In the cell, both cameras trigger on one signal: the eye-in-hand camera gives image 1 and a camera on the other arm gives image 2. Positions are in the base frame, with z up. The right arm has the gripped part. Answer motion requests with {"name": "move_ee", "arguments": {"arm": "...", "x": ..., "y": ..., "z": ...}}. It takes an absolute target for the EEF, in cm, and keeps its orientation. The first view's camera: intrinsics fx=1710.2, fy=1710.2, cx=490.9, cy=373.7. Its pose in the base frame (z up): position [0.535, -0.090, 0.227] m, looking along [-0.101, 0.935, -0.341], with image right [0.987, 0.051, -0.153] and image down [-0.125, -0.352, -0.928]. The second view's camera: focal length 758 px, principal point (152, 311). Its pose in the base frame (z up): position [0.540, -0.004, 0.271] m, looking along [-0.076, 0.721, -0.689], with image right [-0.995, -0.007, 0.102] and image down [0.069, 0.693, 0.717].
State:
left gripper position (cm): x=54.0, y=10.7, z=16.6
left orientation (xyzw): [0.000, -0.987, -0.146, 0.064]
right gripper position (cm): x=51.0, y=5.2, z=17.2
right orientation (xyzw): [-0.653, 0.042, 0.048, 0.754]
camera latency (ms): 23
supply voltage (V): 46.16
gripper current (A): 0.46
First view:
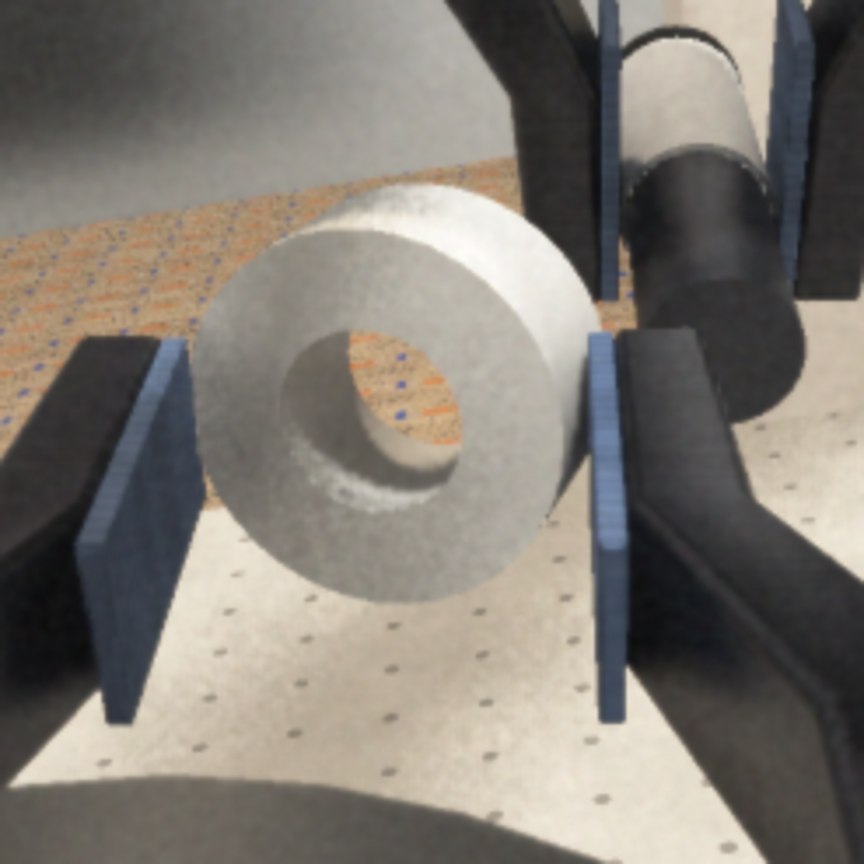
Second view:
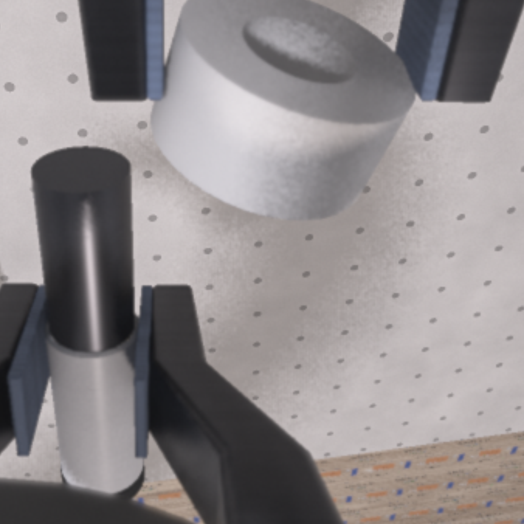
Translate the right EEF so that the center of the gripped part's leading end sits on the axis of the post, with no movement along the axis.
{"name": "move_ee", "arguments": {"arm": "right", "x": 53.8, "y": 5.3, "z": 16.6}}

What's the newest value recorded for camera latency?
23 ms

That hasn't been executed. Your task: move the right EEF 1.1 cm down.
{"name": "move_ee", "arguments": {"arm": "right", "x": 51.0, "y": 5.2, "z": 16.1}}
